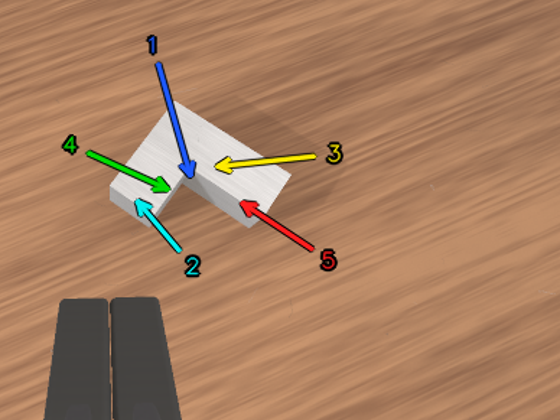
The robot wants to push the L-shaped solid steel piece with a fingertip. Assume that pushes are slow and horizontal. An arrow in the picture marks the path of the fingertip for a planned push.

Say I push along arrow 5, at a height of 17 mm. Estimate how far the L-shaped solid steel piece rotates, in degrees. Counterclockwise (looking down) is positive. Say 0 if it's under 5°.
0
